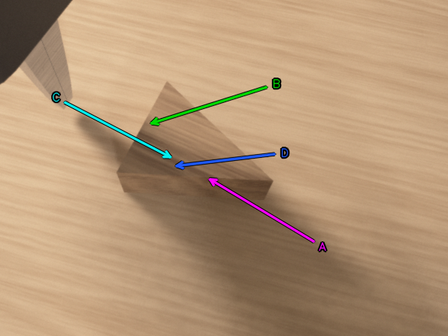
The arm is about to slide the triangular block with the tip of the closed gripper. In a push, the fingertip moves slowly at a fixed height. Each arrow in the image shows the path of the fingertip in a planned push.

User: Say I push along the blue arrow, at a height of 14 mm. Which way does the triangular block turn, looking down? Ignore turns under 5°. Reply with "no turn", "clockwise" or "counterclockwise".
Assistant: clockwise
